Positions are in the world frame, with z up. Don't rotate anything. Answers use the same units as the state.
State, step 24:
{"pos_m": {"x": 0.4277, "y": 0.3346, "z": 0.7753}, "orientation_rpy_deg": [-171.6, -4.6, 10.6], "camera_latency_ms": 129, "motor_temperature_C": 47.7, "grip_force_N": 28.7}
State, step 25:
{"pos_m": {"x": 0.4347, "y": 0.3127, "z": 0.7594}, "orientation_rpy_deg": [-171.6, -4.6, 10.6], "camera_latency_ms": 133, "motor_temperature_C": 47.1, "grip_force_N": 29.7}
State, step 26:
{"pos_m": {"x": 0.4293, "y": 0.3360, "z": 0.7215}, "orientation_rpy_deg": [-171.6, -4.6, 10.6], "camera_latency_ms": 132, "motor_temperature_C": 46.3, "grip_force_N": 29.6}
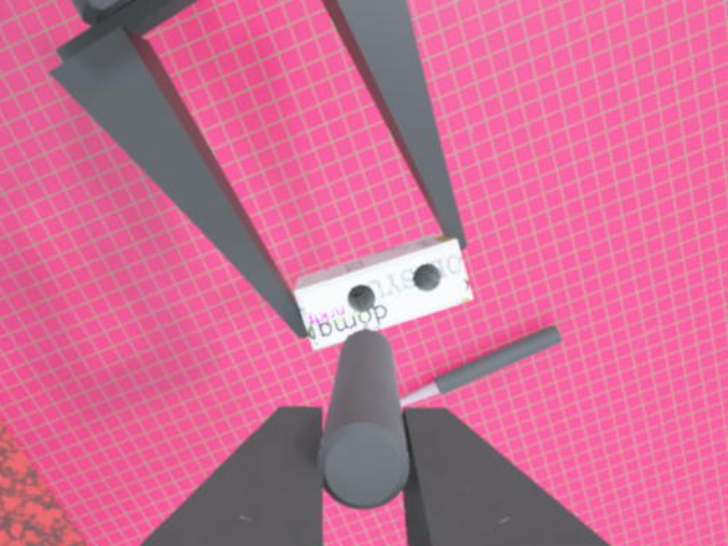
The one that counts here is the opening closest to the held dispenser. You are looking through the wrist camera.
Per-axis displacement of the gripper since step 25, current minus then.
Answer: {"x": -0.0054, "y": 0.0233, "z": -0.0379}
